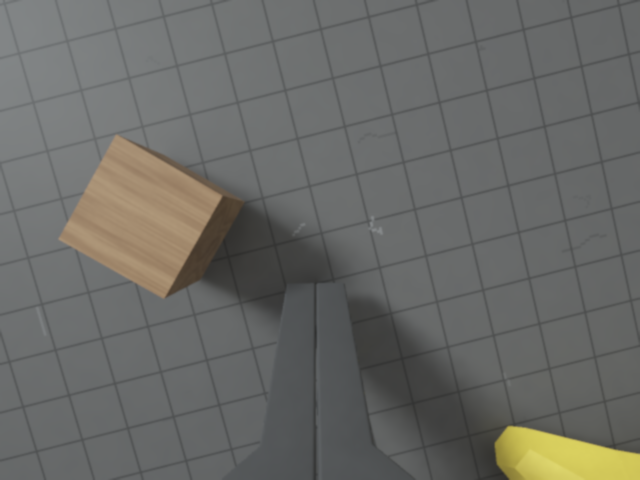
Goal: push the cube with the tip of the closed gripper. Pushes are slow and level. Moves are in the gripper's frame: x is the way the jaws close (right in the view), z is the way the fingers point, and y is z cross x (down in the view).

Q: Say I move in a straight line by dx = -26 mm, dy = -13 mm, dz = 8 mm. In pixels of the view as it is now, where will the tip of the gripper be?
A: [206, 235]

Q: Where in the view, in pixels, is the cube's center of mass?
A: [164, 217]

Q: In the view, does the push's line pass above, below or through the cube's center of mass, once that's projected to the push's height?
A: Through it

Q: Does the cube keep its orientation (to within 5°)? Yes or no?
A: Yes

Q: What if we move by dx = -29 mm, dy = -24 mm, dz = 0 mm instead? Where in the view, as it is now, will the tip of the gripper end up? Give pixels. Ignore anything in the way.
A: [175, 215]
